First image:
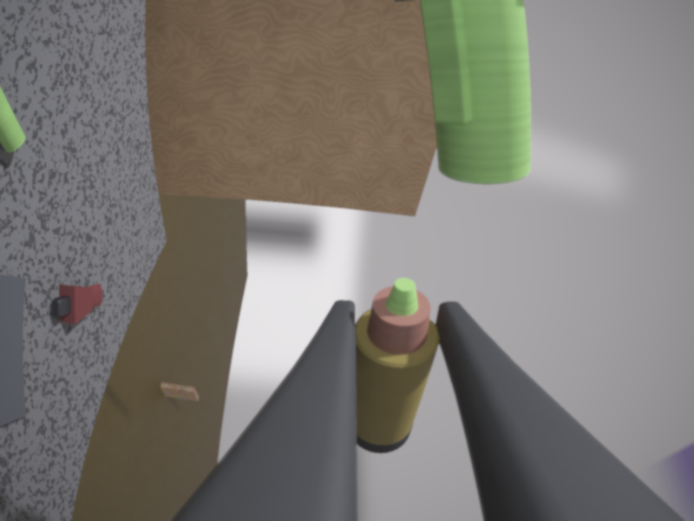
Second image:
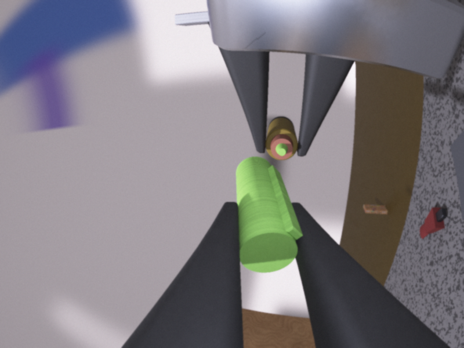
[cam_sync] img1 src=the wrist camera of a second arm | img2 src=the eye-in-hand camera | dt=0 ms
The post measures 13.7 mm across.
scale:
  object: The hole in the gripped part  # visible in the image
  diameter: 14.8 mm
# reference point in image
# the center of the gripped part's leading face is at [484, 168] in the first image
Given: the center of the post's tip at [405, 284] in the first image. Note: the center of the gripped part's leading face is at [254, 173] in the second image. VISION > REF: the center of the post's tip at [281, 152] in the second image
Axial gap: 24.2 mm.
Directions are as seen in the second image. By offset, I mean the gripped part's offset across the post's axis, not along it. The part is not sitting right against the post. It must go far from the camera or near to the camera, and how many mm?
Near to the camera, by 3.8 mm.
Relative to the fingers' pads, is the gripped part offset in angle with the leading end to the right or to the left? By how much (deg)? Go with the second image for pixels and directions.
0°
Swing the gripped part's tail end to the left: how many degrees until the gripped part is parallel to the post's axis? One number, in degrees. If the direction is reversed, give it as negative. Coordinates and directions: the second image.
11
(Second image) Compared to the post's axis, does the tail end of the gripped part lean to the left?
No
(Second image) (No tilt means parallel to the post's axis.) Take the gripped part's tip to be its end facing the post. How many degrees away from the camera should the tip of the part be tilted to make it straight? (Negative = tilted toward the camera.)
4°
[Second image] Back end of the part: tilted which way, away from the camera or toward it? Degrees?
Away from the camera, 4°
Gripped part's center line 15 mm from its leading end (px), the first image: [480, 84]
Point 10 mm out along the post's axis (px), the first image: [411, 242]
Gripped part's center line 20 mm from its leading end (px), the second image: [258, 197]
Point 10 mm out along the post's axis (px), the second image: [282, 158]
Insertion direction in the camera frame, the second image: [0.18, -0.39, 0.91]
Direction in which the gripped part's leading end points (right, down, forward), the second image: [-0.01, -0.46, 0.89]
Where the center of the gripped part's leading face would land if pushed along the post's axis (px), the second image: [259, 155]
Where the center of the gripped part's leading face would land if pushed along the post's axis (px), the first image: [459, 275]
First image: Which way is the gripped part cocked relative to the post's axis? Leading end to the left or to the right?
Right
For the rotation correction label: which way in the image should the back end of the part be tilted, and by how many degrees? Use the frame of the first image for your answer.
Right, 12°
